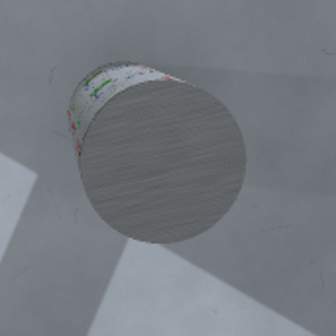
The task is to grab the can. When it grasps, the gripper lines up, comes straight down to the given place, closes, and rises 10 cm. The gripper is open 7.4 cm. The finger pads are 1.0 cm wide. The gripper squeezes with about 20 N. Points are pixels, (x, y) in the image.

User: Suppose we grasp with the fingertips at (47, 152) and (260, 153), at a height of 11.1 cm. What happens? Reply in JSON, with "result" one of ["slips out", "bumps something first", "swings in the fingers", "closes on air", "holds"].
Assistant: {"result": "holds"}
